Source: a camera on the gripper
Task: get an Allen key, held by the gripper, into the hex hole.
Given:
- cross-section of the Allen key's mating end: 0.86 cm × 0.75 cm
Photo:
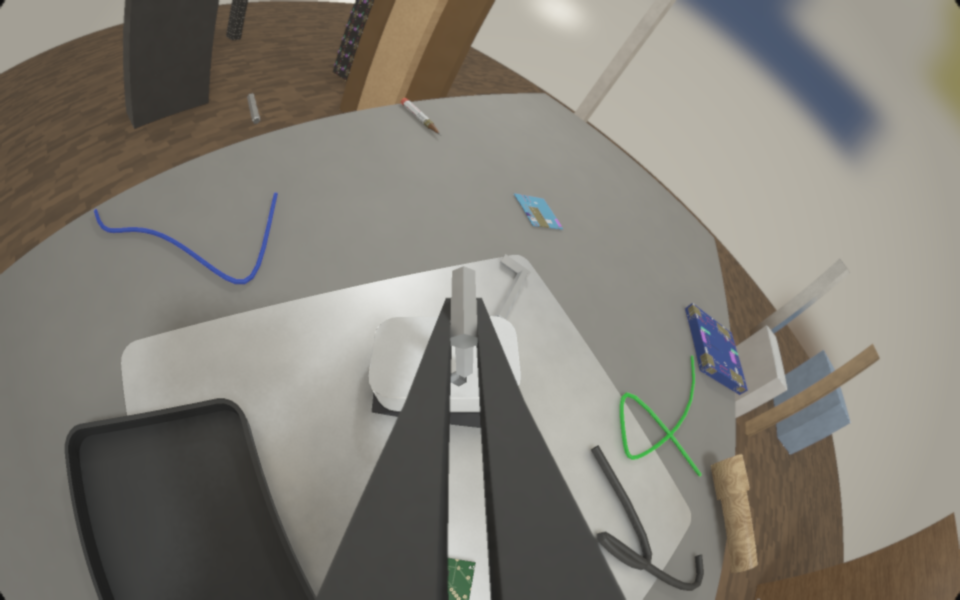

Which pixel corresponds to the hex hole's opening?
(458, 378)

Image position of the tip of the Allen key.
(464, 369)

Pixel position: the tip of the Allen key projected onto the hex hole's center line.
(458, 371)

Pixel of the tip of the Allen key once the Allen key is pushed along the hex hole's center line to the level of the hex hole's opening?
(464, 376)

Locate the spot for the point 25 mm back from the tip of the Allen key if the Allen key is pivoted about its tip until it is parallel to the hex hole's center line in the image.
(464, 341)

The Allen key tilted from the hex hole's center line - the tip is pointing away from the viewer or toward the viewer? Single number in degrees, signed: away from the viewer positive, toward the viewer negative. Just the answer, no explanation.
0

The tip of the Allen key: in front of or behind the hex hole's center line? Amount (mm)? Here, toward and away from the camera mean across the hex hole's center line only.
0.9 mm behind

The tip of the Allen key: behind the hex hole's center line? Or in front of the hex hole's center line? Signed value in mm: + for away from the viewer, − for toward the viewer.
0.9

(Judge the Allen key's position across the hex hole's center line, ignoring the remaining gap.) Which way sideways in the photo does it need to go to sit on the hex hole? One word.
left

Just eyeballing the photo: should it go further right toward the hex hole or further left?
It should go further left.

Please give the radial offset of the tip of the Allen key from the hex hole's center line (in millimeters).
3.0

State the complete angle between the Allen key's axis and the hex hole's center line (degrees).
0
